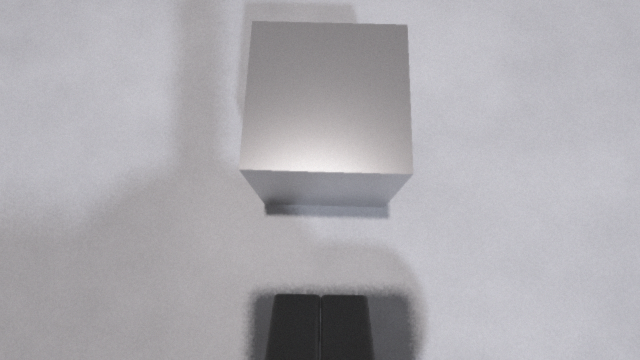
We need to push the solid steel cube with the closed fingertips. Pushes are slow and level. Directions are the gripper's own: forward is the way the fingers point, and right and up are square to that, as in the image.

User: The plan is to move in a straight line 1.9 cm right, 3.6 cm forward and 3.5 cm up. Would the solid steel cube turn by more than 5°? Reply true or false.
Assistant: true
